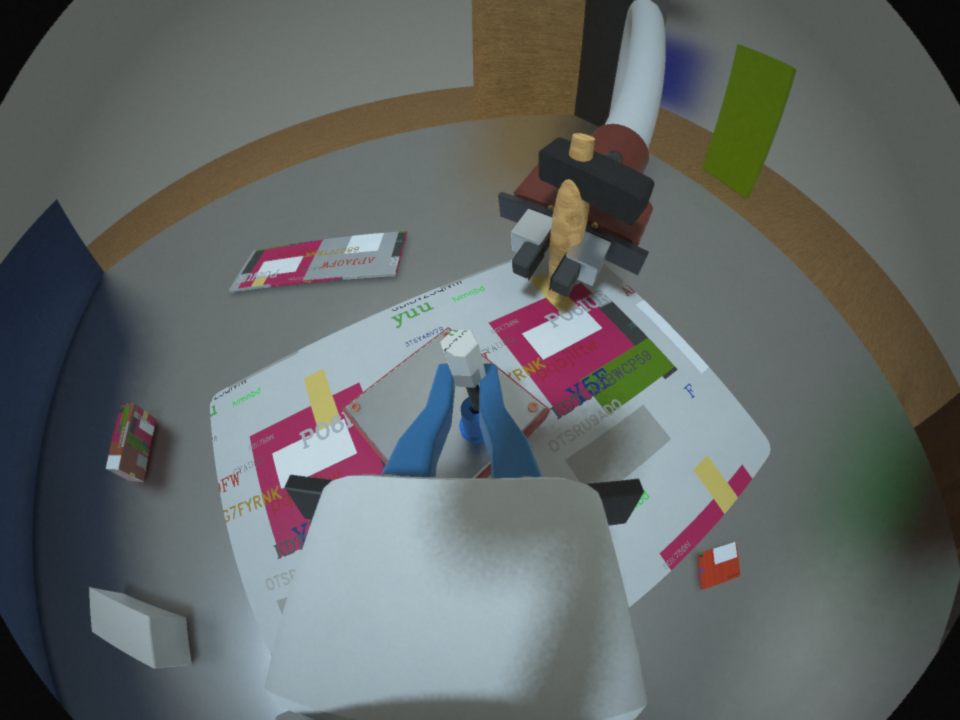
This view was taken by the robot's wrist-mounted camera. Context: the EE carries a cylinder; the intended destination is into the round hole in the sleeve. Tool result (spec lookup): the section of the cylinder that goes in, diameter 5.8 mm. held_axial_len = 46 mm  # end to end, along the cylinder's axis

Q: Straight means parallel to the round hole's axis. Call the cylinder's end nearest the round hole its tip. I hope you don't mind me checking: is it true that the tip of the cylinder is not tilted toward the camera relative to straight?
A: No
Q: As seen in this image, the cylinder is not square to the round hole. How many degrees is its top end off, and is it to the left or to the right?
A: 8 degrees, to the left
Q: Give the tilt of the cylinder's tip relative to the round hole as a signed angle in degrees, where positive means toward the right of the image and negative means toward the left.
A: +8°
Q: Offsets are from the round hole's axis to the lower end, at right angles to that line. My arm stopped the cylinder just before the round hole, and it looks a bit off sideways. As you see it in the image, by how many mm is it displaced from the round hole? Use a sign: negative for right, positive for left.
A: -1 mm
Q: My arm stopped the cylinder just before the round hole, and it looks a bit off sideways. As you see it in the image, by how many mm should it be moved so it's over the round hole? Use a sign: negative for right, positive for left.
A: +1 mm
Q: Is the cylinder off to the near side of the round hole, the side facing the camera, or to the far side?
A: near
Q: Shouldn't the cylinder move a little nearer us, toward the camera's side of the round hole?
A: No
